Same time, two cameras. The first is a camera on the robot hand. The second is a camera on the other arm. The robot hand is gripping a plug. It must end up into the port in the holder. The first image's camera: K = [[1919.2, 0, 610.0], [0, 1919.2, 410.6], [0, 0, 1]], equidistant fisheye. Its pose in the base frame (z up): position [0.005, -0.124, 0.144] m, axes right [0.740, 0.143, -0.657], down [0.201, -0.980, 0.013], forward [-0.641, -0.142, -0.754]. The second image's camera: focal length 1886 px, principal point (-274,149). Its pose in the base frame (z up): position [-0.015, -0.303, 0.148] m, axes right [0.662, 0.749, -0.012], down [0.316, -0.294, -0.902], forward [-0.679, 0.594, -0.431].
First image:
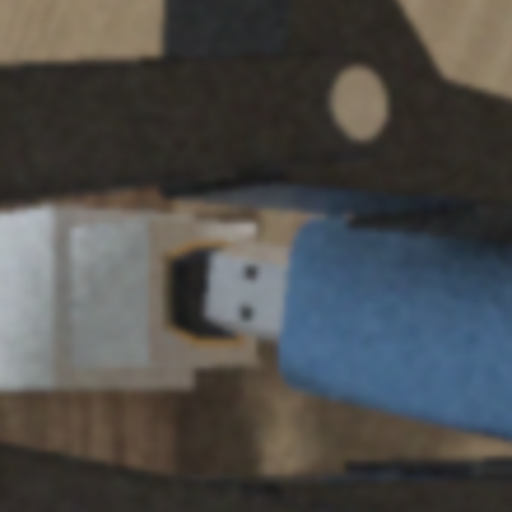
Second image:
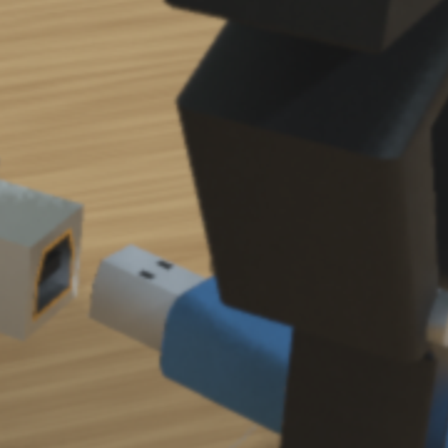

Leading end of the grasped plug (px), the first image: (238,286)
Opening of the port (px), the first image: (203,293)
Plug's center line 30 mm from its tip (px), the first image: (481,334)
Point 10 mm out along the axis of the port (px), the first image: (270,287)
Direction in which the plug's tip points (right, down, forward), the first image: [-0.77, -0.17, 0.62]
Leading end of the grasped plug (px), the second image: (111,278)
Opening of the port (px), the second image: (54,272)
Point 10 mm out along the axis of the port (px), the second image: (131,296)
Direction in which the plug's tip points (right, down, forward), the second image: [-0.69, -0.34, 0.64]
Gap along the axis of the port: 7.3 mm
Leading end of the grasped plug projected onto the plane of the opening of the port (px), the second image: (56,260)
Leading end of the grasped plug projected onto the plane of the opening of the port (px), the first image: (191,290)
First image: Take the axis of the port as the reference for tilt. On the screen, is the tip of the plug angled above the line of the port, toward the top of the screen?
Yes
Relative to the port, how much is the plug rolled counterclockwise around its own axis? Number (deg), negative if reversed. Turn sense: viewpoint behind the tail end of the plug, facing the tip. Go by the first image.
-1
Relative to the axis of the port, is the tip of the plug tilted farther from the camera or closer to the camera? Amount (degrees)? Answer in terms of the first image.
Closer, 1 degree
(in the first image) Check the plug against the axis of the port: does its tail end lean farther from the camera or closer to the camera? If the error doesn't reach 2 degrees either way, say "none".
none
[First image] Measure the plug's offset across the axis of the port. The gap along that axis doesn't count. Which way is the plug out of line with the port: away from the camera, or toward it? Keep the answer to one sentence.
It is out of line toward the camera.
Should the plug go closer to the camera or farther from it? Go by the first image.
Farther
